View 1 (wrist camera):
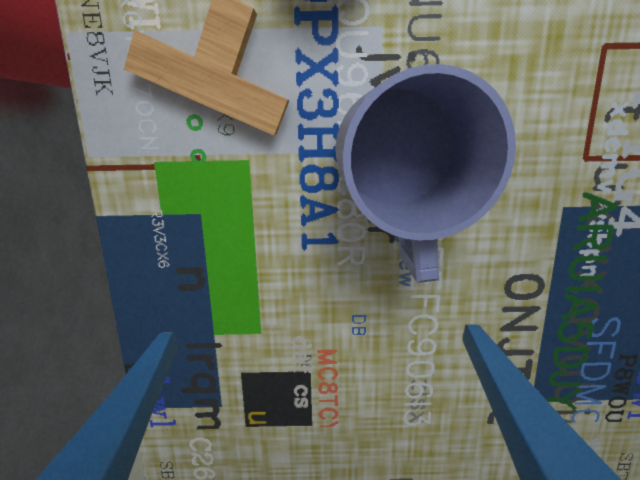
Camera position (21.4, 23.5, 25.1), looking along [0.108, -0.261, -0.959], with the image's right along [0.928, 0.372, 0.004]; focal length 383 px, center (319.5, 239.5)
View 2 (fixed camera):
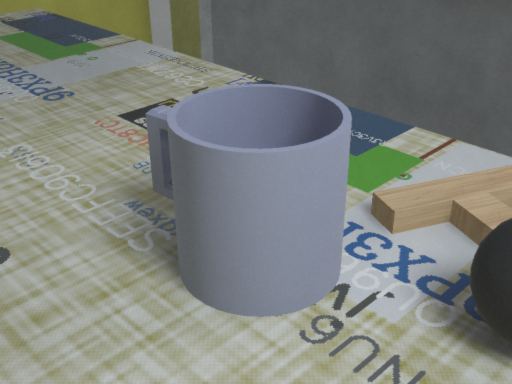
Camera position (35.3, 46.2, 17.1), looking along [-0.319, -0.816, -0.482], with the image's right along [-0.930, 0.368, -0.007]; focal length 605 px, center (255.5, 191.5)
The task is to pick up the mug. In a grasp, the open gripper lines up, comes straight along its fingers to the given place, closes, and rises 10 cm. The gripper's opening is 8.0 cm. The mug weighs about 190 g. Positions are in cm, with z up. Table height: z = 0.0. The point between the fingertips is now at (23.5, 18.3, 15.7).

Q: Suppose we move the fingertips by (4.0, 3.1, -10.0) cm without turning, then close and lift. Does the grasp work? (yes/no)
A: yes

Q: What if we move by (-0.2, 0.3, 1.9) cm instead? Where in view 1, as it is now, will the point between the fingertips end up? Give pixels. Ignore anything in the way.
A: (318, 366)

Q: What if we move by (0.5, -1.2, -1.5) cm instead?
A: (321, 346)

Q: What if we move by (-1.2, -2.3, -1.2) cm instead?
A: (259, 362)
